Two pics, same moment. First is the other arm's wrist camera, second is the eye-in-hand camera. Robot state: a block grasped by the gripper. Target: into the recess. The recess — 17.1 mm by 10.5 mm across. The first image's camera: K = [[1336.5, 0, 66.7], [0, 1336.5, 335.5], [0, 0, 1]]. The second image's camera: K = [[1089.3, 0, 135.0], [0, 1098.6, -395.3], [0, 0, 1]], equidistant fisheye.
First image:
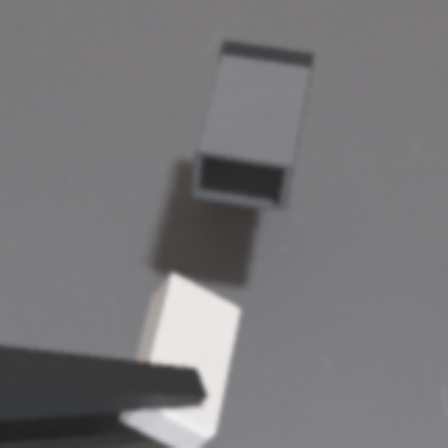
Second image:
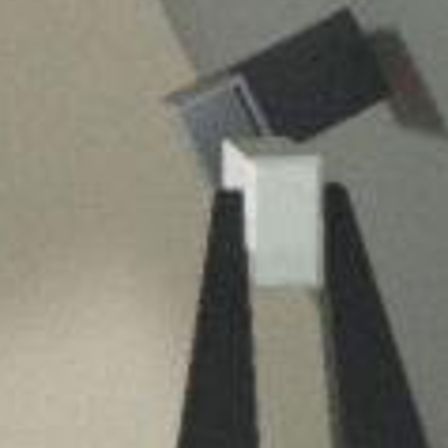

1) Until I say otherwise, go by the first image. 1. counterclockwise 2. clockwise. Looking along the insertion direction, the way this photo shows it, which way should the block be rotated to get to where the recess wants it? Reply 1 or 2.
1

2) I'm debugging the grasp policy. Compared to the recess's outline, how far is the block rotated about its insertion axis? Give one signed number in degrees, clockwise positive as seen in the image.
25°

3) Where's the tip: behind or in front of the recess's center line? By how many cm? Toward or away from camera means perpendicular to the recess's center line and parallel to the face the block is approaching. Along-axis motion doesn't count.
0.20 cm in front

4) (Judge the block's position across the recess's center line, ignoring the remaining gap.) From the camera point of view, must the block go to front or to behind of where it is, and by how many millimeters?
To behind, 2.0 mm

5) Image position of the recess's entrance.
[240, 181]

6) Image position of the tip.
[196, 299]

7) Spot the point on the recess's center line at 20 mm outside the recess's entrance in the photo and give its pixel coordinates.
[226, 246]

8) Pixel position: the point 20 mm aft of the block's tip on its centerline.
[178, 378]

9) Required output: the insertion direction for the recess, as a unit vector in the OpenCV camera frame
[0.23, -0.71, 0.67]

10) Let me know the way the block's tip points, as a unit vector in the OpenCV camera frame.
[0.23, -0.71, 0.67]

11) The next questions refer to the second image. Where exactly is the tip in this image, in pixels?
[253, 190]

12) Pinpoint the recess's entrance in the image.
[232, 142]

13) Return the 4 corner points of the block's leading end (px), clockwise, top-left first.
[229, 144], [276, 142], [277, 235], [229, 237]

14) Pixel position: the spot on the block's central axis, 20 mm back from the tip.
[272, 210]

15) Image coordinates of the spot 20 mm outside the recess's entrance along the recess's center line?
[244, 151]

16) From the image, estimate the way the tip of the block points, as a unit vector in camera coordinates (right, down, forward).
[0.00, 0.40, 0.92]

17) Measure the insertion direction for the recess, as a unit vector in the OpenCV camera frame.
[0.00, 0.40, 0.92]

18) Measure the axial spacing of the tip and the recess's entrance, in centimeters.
3.82

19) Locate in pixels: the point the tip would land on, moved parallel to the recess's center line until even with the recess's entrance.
[228, 164]

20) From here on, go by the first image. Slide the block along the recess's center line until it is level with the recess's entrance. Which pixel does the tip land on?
[226, 170]
